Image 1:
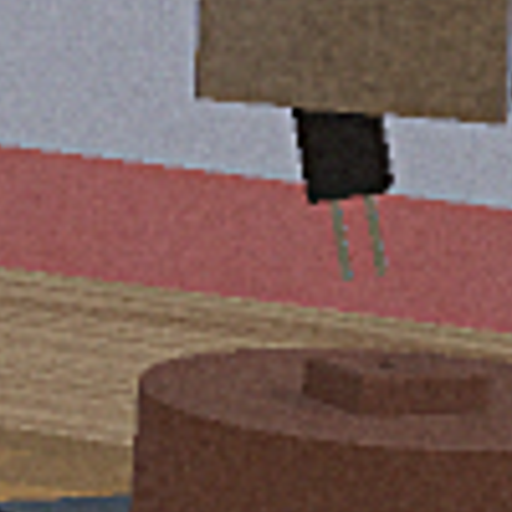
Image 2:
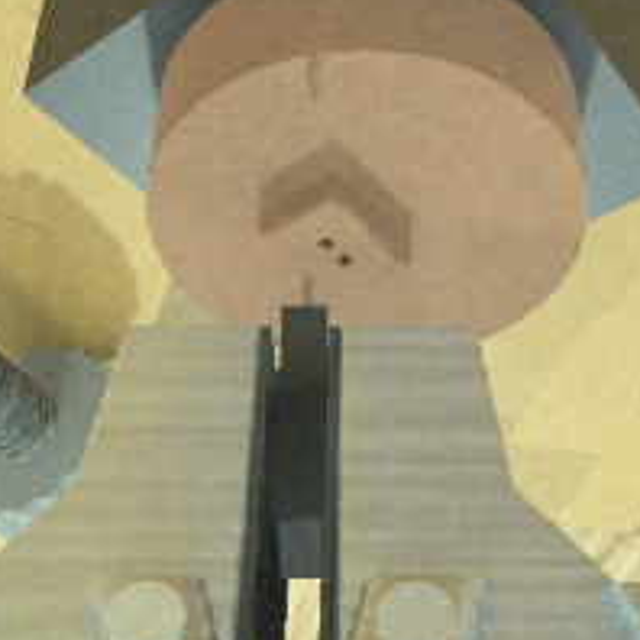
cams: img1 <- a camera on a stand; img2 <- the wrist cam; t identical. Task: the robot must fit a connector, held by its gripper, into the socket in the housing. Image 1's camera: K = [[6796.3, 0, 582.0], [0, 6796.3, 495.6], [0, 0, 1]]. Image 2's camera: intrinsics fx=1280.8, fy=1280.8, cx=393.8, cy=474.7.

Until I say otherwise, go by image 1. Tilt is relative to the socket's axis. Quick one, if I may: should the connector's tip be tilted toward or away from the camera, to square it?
Away

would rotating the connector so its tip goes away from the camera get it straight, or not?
yes

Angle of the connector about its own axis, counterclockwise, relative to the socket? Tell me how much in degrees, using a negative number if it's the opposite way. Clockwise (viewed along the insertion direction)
-36

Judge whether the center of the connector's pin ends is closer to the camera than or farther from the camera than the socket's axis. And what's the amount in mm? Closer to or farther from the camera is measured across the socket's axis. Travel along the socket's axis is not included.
2 mm closer

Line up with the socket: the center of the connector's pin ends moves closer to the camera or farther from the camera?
Farther

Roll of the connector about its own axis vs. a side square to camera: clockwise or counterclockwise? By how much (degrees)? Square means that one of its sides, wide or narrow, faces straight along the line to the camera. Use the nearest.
Unclear from this view: probably between 46° clockwise and 7° counterclockwise. A closer look or another angle would help.

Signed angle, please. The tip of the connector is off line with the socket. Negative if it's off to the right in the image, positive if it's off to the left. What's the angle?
-13°

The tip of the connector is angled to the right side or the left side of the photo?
It is angled to the right side.
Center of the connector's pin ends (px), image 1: (364,277)
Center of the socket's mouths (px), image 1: (397,363)
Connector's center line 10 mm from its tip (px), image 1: (342,141)
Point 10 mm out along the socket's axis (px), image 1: (407,227)
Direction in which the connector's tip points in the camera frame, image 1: [0.16, 0.98, 0.15]
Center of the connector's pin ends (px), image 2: (308,289)
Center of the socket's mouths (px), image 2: (335,252)
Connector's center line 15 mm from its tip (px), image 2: (304,410)
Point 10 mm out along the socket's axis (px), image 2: (332,344)
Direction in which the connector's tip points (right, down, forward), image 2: [-0.03, -0.70, 0.72]
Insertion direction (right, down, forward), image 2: [0.00, -0.85, 0.53]
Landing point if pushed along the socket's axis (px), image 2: (311,231)
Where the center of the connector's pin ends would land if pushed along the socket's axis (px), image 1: (358,364)
